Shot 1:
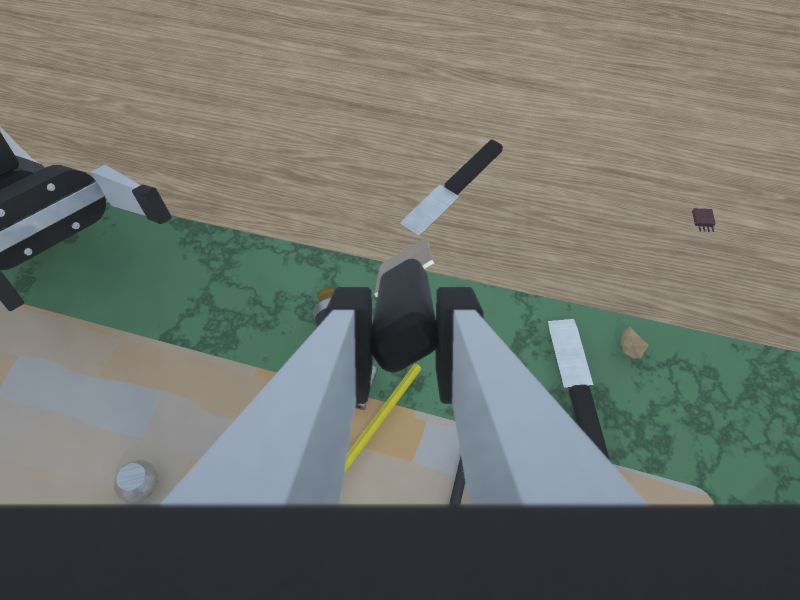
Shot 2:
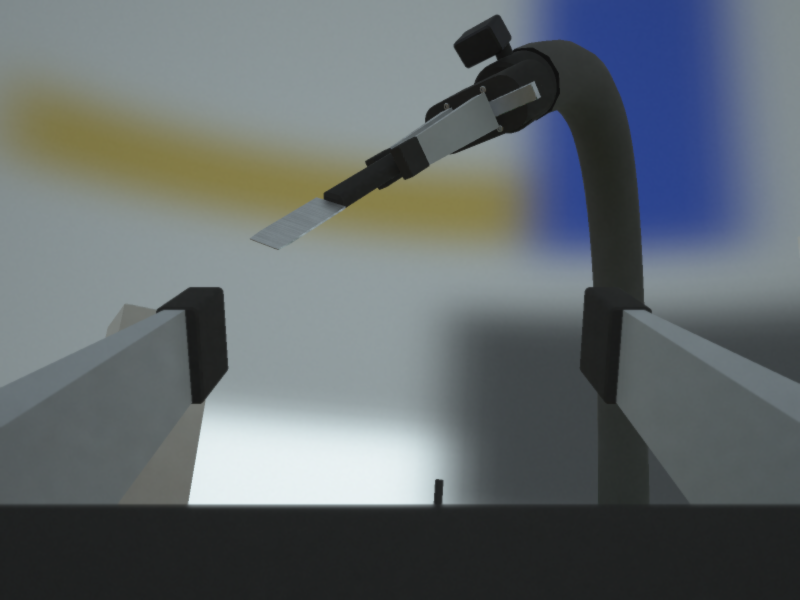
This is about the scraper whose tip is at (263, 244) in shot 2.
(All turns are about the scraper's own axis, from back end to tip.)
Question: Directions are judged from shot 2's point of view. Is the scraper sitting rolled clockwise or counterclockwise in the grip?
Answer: Clockwise
